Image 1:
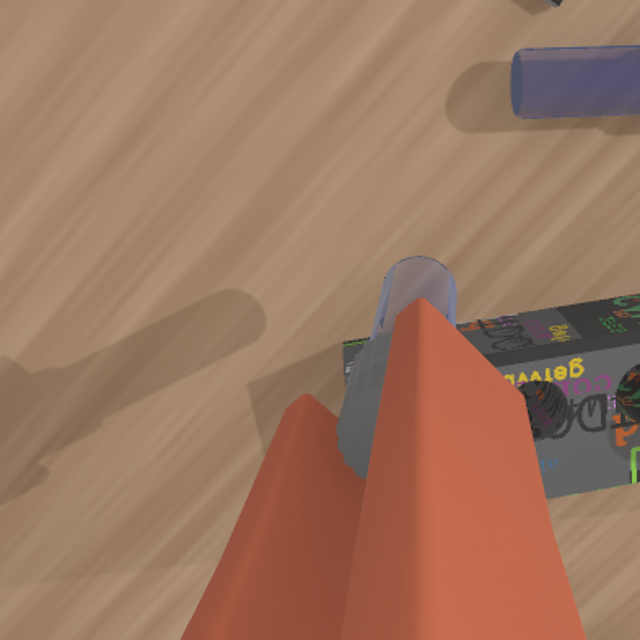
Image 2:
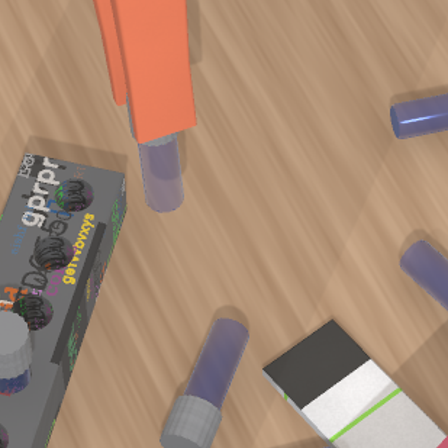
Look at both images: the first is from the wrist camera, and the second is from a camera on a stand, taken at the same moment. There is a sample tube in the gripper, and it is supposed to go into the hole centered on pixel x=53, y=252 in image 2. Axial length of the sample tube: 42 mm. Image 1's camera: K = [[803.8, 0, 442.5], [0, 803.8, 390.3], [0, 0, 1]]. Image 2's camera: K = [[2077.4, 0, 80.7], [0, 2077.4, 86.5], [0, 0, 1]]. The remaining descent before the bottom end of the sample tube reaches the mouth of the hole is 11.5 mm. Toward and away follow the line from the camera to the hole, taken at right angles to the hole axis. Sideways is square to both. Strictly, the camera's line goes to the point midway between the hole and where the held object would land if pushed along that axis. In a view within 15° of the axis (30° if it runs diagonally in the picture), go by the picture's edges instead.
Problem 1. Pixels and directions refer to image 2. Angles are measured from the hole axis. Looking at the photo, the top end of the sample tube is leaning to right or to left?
left

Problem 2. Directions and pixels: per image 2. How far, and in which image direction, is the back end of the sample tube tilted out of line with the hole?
3° to the left

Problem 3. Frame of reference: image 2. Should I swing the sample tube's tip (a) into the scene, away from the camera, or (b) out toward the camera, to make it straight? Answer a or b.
a

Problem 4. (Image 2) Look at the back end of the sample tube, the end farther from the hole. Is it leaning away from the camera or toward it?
Away

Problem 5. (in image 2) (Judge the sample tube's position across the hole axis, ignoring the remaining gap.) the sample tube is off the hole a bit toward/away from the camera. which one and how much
away, 8 mm

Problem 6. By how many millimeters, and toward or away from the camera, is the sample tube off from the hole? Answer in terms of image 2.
8 mm away from the camera.
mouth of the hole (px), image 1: (536, 411)
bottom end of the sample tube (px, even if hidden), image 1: (419, 288)
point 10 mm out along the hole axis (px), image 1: (550, 434)
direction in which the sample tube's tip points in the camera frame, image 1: [0.02, -0.50, 0.87]
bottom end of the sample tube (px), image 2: (165, 200)
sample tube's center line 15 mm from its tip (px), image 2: (160, 163)
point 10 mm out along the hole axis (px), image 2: (51, 234)
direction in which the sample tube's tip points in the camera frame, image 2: [0.12, 0.75, 0.66]
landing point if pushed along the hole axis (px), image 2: (165, 222)
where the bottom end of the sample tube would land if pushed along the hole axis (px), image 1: (412, 271)
